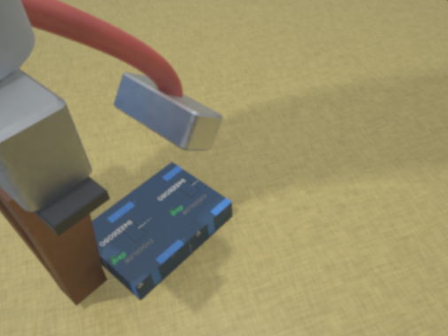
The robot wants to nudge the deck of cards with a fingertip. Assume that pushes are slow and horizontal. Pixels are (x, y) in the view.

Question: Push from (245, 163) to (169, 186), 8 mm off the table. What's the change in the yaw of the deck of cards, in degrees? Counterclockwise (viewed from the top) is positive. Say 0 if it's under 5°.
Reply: 15
